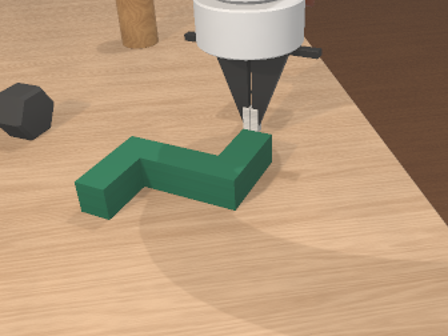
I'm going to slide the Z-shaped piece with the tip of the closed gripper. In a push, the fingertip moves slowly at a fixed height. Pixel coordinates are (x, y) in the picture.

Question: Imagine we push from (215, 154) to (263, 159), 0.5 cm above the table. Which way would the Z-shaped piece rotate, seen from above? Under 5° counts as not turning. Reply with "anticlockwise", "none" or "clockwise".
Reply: clockwise
